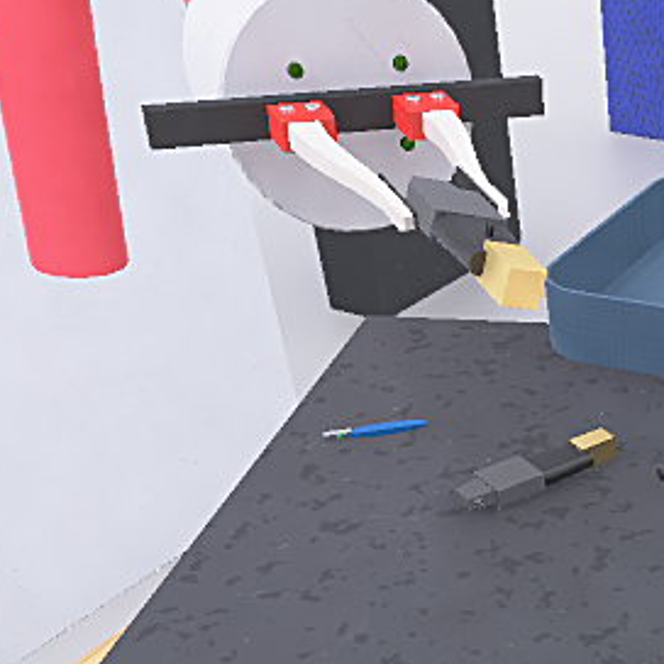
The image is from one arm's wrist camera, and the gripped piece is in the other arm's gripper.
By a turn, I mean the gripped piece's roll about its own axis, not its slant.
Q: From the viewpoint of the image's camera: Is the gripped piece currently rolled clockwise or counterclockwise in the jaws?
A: clockwise
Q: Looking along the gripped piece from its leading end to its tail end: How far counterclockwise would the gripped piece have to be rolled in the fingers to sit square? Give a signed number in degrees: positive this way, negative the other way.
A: 15
